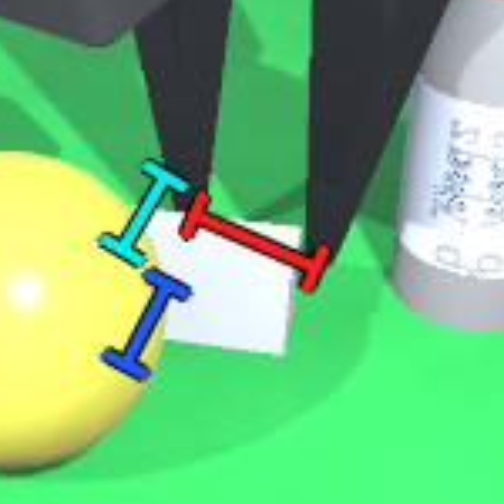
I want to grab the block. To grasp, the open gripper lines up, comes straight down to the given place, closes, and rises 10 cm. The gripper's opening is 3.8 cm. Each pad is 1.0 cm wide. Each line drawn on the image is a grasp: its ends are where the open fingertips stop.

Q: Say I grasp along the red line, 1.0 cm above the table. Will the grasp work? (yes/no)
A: no
